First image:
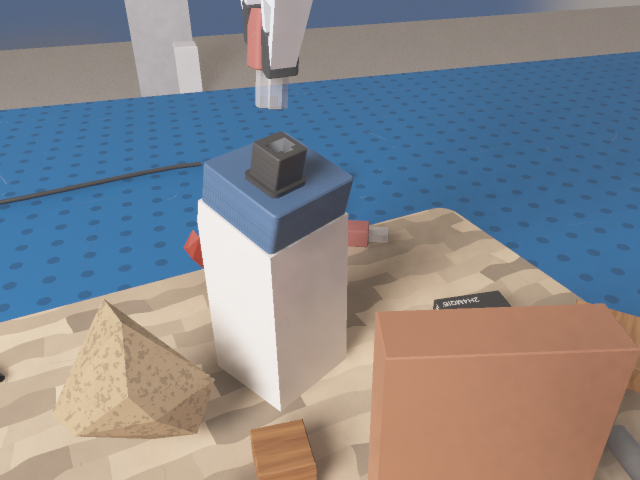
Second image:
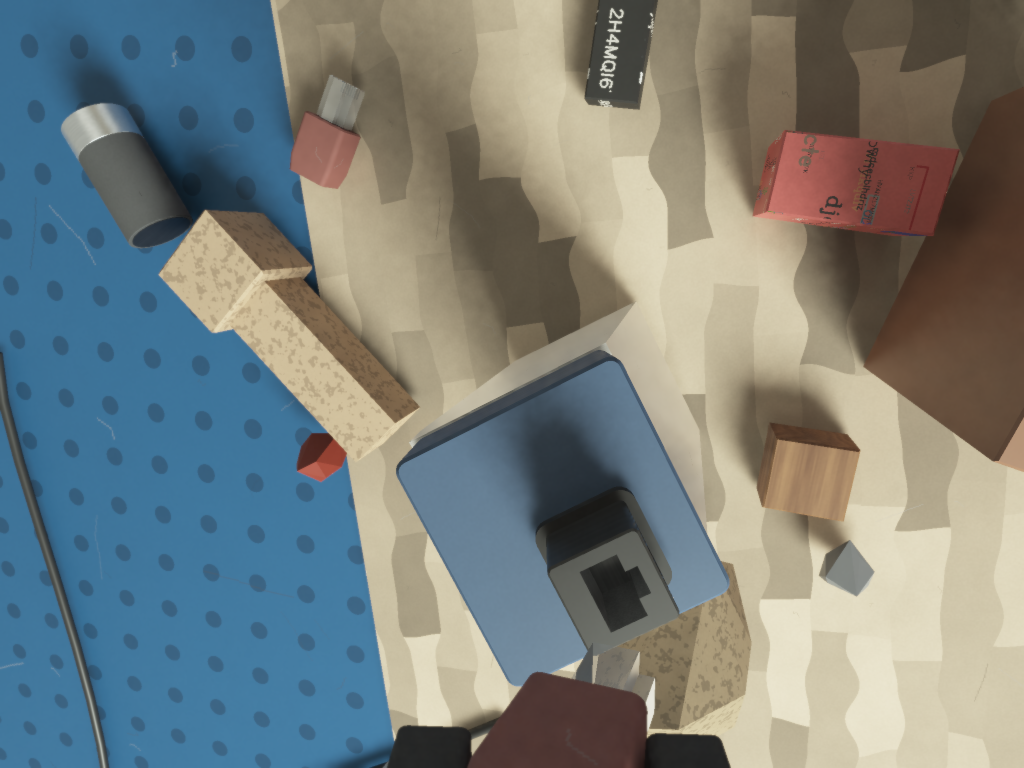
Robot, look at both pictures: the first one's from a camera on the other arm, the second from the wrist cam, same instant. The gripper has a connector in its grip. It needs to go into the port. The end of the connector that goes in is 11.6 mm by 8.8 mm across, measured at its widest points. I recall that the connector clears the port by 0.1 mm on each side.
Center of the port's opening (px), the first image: [280, 145]
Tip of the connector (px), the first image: [271, 107]
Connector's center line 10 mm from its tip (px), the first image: [272, 82]
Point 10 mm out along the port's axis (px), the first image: [283, 124]
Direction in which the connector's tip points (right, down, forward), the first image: [-0.06, 0.93, 0.36]
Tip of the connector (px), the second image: [615, 685]
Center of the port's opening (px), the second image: [613, 593]
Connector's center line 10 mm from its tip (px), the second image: [596, 725]
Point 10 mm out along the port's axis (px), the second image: [621, 622]
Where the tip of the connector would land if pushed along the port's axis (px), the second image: [603, 625]
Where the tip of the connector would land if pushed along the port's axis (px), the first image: [266, 143]
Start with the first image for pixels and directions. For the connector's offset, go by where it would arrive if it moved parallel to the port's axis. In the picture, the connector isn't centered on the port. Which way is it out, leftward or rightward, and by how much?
Leftward, 5.8 mm
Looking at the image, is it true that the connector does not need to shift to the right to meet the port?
No
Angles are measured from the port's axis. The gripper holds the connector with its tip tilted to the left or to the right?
The tip is tilted to the right.
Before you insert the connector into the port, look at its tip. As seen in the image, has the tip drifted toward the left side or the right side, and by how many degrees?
The right side, 6 degrees
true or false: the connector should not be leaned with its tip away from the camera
false
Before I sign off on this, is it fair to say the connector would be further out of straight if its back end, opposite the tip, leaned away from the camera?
Yes
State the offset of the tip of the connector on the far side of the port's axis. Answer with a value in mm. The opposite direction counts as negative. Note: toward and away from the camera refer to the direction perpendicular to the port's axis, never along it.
-0.4
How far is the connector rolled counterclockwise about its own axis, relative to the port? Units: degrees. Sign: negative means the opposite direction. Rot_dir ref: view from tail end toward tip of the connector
-27
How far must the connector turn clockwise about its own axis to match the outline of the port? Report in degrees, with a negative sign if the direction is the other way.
-27
